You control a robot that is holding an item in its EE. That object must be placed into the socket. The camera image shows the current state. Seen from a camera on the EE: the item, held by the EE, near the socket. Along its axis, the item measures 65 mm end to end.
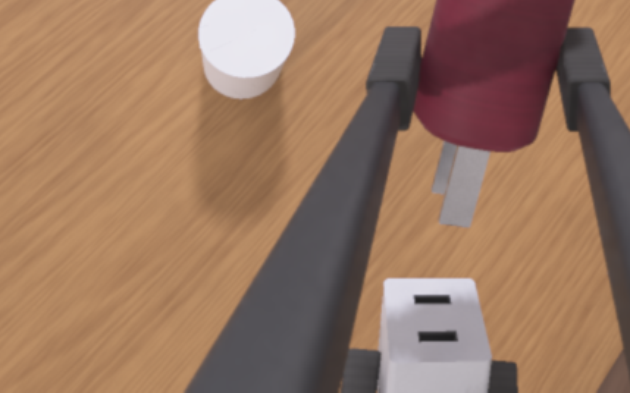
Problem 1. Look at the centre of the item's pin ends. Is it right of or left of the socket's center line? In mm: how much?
0.6 mm right
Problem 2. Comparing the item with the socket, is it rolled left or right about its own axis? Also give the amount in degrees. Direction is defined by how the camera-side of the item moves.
1° right
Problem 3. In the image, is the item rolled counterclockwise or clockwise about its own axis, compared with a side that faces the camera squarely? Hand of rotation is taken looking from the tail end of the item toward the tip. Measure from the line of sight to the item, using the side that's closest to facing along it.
counterclockwise
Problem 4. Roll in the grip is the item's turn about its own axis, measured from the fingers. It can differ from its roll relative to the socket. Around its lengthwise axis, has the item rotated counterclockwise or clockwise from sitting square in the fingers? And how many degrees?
10° counterclockwise
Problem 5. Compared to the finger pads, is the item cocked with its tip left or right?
left
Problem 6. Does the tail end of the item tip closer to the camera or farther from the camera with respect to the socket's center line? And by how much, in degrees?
2° farther
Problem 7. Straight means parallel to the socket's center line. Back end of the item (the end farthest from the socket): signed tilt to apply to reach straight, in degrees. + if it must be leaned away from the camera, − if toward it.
-2°
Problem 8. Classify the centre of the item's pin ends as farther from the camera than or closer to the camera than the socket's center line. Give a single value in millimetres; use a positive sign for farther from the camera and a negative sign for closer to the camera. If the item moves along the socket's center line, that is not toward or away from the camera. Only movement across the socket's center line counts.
-4.6
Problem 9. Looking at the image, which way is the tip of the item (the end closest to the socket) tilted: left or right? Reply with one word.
left
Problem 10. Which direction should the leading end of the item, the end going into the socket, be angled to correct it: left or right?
right
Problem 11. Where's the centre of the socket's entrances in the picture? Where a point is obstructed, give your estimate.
(435, 317)
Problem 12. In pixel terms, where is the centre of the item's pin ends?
(449, 208)
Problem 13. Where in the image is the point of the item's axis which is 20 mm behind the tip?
(473, 117)
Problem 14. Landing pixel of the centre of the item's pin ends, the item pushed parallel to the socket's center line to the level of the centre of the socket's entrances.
(436, 331)
